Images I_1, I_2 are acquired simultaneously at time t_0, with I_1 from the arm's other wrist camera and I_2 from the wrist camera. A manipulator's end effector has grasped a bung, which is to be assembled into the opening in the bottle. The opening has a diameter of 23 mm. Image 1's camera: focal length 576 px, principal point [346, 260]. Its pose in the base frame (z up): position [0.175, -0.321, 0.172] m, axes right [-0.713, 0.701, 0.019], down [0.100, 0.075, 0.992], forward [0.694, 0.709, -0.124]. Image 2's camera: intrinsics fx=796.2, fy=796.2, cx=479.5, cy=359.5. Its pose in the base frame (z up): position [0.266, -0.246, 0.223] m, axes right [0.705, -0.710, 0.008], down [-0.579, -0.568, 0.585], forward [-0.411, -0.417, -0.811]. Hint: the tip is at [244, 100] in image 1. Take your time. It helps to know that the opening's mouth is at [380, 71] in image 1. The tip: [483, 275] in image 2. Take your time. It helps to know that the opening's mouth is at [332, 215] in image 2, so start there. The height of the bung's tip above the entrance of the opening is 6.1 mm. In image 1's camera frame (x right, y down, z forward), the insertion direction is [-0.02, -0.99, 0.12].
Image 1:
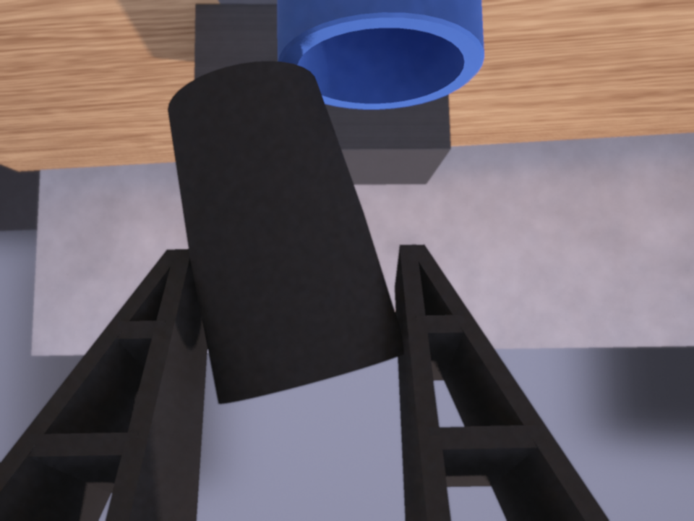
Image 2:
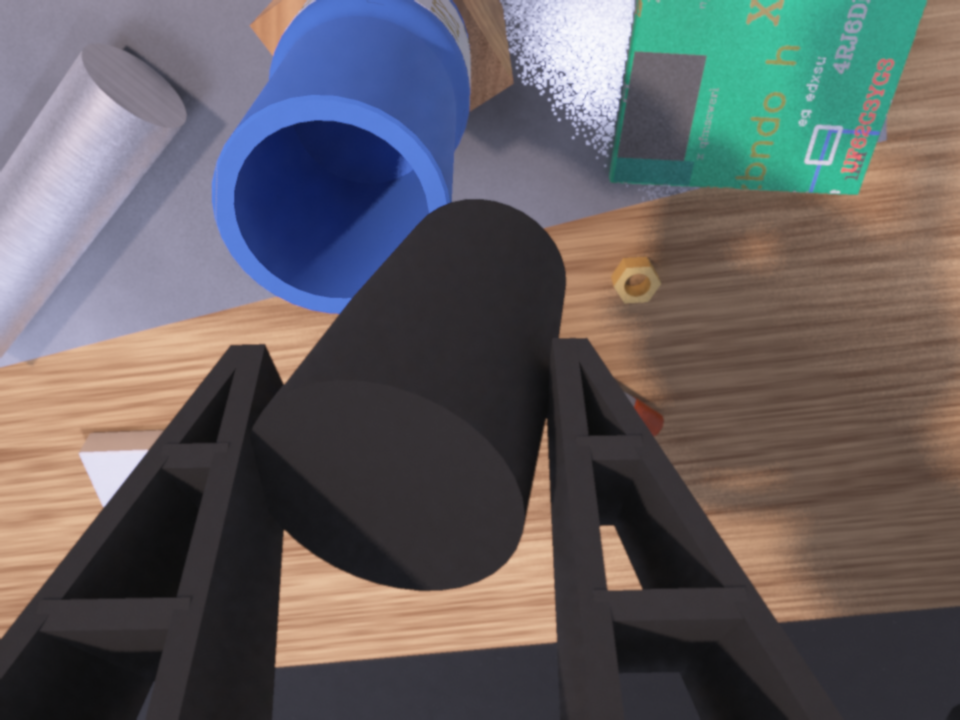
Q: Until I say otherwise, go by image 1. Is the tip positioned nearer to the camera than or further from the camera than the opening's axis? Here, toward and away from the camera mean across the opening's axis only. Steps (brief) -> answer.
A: Image 1: tip at [244, 100], opening at [380, 71]
Image 2: tip at [483, 275], opening at [332, 215]
Let g be the gap along the axis, d the offset away from image 1's camera, and s the offset to the right in image 1
s ≈ -18.2 mm
In image 1 it looks 2.8 mm out along the axis: 0.9 g + 0.42 d + 0.05 s = 2.8
In image 2 it looks 0.7 mm out along the axis: 0.46 g - 0.84 d + 0.3 s = 0.7
Solving: g = 6.0 mm, d = -4.0 mm
Answer: nearer
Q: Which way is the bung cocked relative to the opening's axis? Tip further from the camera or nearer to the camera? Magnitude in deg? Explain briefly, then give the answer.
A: If it were straight, the bung would be seen about 68° from end-on
It's seen about 66° from end-on
Its tail end leans 68 - 66 = 2° nearer to the camera, so its tip points further from the camera
Answer: further, 2 deg
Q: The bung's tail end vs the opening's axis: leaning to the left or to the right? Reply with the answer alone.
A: right
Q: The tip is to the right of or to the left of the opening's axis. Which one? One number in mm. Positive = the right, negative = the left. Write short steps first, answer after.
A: Tip at [244, 100], opening at [380, 71]
Gap along the axis ≈ 6.1 mm
Pushed straight in, it lands at [244, 56]
Its miss has a component of 135.2 px to the left
Scale that way ≈ 7.45 px/mm
Offset = 135.2 / 7.45 = 18.1 mm
Answer: -18.1
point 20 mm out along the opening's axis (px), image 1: [383, 212]
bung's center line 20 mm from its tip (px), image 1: [282, 249]
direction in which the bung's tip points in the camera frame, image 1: [-0.26, -0.96, 0.13]
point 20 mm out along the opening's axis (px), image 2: [303, 304]
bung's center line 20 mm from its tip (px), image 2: [436, 378]
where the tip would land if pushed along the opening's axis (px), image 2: [483, 251]
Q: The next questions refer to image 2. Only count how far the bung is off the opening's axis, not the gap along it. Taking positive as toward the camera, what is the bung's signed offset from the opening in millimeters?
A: -1.6 mm
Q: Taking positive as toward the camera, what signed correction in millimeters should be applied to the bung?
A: +1.6 mm
